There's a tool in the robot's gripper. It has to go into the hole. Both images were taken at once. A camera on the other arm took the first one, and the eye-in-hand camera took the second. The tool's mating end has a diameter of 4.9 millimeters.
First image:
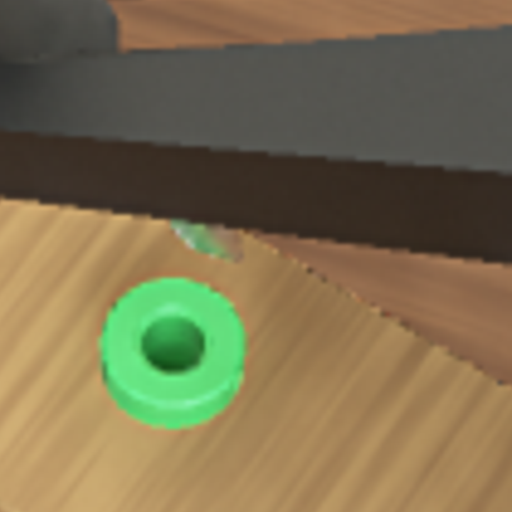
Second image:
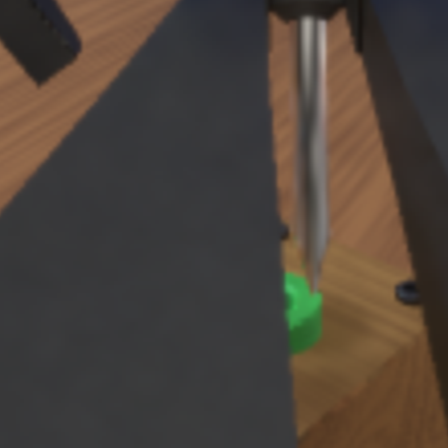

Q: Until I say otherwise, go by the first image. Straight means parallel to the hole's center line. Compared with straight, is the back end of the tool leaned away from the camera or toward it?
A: Toward the camera
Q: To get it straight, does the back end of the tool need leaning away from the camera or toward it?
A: Away from the camera
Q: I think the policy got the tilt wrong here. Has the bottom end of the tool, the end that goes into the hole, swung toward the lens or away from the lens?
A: away
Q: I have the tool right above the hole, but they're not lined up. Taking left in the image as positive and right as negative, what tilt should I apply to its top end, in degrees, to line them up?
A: -25°
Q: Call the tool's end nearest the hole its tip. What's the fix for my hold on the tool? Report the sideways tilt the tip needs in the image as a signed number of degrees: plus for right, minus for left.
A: -25°
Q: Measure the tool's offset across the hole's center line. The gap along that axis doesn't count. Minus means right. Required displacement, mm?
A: 5.1 mm
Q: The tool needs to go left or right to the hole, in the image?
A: Left
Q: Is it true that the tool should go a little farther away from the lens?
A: No
